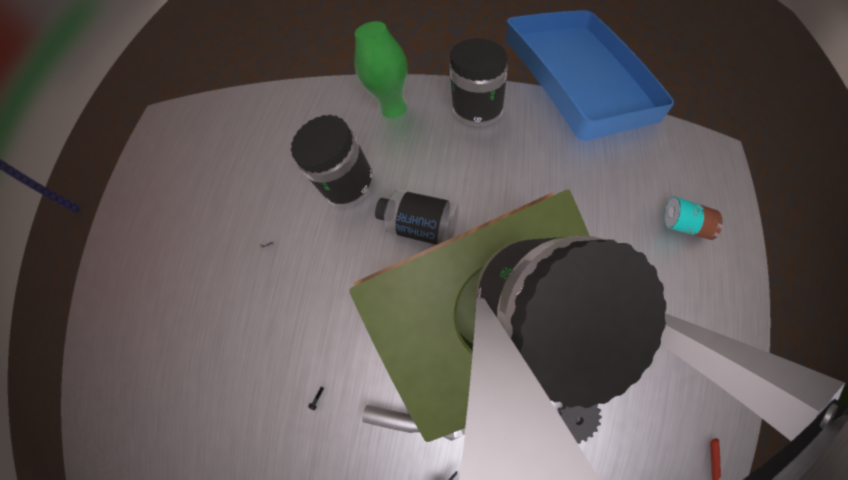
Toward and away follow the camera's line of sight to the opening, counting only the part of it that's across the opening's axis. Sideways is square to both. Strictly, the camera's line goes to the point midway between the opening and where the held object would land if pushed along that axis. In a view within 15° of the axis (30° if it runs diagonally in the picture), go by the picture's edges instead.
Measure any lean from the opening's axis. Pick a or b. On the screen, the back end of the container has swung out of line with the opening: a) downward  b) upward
a
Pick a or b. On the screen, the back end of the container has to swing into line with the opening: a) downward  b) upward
b
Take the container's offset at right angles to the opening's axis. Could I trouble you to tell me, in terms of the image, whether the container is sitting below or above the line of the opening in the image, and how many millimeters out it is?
Above, 16 mm
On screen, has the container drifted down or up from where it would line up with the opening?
Up
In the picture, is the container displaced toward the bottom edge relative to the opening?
No
